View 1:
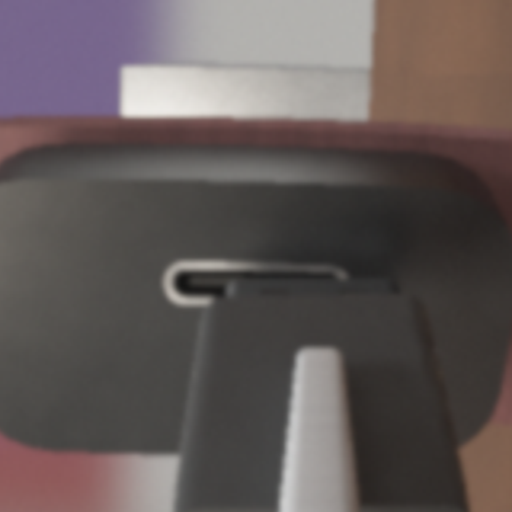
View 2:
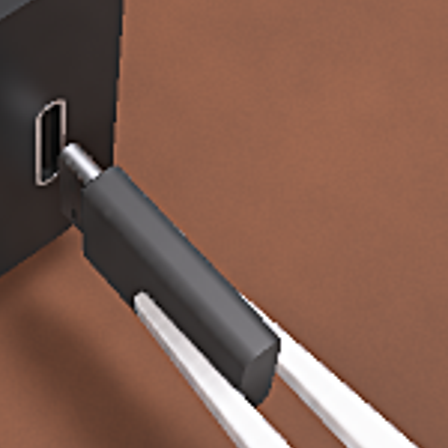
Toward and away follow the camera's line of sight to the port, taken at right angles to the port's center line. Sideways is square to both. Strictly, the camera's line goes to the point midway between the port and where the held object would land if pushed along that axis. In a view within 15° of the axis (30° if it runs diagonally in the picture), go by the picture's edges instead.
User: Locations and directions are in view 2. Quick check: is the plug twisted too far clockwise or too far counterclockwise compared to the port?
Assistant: counterclockwise
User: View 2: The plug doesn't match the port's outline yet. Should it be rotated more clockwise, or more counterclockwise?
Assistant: It should be rotated more clockwise.
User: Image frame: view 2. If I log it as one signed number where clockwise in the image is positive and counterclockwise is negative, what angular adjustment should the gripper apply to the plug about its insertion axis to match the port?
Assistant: 2.6°
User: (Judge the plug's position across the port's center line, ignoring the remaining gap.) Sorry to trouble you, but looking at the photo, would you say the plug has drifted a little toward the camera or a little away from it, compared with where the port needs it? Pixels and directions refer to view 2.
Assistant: away
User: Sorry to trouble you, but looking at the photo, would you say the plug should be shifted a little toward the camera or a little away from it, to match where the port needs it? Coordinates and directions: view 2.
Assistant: toward
